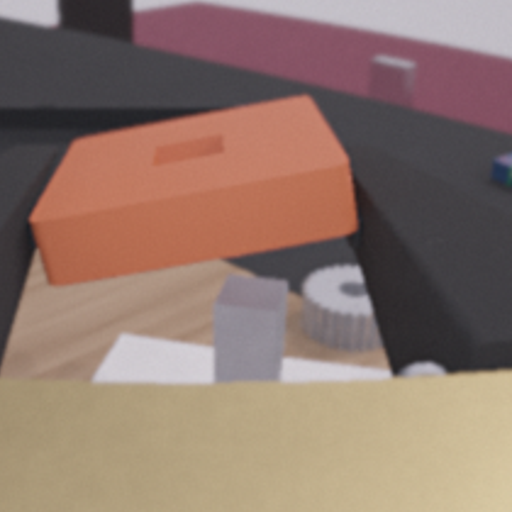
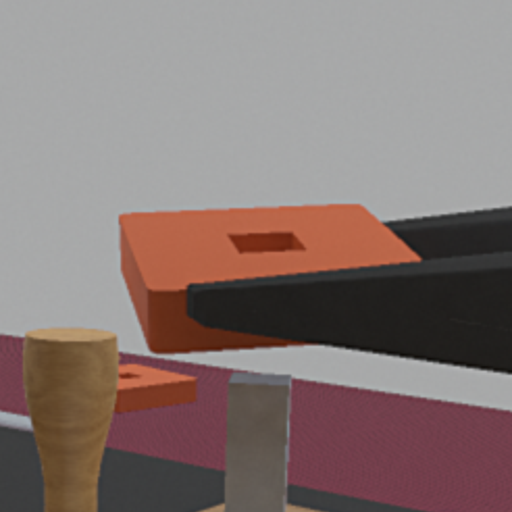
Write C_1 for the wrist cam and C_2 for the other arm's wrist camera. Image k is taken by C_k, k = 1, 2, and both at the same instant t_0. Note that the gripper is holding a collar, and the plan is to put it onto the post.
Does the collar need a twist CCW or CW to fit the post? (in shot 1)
It needs a 15° twist CW.
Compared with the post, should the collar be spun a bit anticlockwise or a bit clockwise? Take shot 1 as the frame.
clockwise
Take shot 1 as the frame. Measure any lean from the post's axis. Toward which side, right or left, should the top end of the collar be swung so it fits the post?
right
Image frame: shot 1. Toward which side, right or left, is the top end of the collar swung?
left
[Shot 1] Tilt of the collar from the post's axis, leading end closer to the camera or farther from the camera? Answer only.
Closer
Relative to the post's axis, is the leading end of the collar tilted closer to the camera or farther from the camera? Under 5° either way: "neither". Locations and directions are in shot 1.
neither
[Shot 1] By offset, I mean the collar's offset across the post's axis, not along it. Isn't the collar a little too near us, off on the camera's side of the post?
No
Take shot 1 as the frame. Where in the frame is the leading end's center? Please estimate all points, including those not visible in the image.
(201,208)
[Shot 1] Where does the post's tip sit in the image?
(251,292)
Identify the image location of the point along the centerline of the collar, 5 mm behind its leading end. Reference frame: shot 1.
(194,178)
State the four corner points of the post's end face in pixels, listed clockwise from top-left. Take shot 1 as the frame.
(228,274), (287,281), (277,311), (213,303)
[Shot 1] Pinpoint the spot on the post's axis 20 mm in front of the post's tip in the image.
(255,175)
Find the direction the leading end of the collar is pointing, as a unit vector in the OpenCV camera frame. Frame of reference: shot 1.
[0.20, 0.94, 0.29]
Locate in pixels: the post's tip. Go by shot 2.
(260,378)
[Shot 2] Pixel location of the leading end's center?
(265,301)
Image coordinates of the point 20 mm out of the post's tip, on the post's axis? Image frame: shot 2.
(264,257)
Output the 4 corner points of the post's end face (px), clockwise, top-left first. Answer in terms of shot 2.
(233,372), (291,374), (289,385), (228,382)
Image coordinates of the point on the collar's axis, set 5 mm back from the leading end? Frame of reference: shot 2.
(266,270)
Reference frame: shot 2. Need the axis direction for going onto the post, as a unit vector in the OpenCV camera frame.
[-0.04, 0.97, 0.23]
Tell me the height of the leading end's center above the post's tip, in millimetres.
13.9 mm
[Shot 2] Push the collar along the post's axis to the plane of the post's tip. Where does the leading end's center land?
(262,387)
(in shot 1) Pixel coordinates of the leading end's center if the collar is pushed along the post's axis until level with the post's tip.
(200,288)
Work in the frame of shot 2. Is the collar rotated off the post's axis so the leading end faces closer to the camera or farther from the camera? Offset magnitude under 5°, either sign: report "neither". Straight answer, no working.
Farther
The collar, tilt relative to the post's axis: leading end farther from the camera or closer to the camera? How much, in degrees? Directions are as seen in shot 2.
Farther, 12°
